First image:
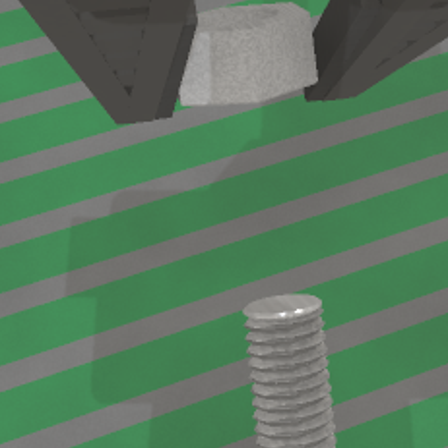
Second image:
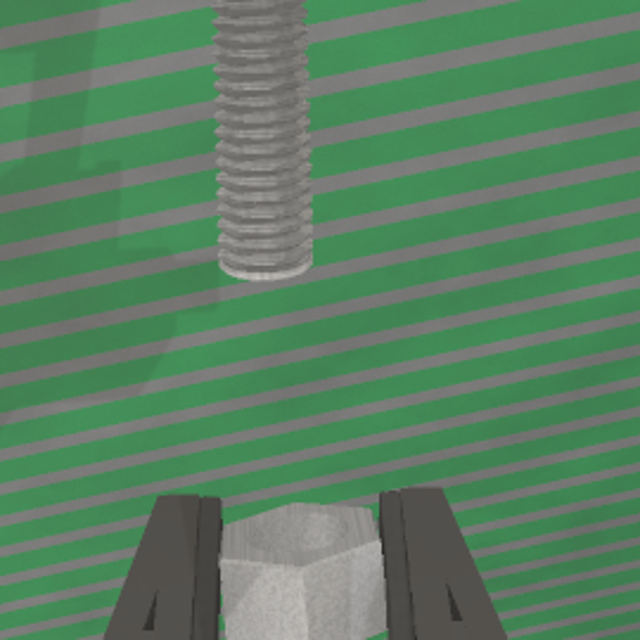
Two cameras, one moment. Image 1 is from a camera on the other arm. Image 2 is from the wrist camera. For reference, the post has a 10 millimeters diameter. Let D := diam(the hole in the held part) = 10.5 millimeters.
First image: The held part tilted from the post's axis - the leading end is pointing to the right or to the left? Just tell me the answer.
Right

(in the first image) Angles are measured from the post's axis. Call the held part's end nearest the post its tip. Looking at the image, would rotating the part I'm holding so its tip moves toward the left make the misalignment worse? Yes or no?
No

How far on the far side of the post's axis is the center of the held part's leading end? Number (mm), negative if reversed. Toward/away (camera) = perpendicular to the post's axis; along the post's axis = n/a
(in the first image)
-3.8

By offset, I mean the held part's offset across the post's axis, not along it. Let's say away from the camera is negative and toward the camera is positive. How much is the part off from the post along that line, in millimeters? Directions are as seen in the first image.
+3.8 mm

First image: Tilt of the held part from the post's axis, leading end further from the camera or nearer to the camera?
Further

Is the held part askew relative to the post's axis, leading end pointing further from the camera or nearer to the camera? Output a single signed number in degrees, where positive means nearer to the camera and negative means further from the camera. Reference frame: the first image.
-12

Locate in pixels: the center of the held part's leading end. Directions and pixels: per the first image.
(244, 87)

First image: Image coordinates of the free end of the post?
(282, 303)

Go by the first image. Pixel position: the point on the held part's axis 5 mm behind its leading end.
(238, 46)

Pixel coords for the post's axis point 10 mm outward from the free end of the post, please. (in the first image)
(274, 222)

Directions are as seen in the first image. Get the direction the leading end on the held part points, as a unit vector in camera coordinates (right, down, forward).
[0.12, 0.97, 0.20]

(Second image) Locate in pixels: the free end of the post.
(266, 264)

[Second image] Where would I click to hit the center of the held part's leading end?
(298, 532)

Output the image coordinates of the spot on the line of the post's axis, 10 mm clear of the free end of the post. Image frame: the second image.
(268, 358)

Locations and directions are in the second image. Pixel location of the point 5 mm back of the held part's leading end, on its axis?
(302, 583)

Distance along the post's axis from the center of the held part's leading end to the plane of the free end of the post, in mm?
27.1 mm

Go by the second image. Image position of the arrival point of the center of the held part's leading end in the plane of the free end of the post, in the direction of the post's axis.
(292, 275)

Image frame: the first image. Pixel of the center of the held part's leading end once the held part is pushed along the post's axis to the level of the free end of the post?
(267, 312)

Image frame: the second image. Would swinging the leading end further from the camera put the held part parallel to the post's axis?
No

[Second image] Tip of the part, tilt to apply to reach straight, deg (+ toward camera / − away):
11°
